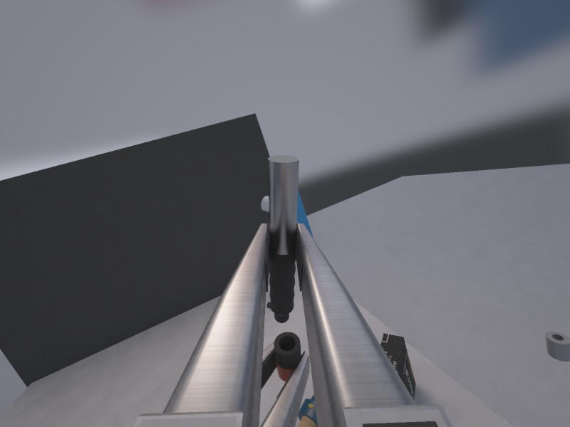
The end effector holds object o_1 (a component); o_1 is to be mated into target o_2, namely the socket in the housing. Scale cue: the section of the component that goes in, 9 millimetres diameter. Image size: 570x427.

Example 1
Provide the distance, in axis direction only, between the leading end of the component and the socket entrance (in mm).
17
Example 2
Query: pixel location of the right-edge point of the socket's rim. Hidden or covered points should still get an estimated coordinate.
(295, 342)
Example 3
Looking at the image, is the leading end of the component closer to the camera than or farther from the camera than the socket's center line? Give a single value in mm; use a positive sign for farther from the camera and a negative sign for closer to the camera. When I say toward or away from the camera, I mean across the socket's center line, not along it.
4
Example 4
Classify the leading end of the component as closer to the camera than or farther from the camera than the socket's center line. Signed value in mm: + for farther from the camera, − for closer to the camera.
4
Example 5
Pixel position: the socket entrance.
(287, 343)
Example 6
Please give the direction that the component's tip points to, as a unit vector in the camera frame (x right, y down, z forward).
[-0.01, 0.89, 0.46]
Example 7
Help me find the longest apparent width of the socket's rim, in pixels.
16
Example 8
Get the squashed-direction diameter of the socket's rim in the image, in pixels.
15
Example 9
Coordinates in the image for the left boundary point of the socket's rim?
(278, 344)
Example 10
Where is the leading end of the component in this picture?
(281, 316)
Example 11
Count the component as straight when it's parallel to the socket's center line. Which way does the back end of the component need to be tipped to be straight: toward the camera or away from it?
The back end needs to be tipped away from the camera.
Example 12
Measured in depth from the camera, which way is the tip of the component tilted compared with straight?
Away from the camera
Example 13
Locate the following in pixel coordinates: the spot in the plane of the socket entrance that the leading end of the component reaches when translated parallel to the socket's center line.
(284, 337)
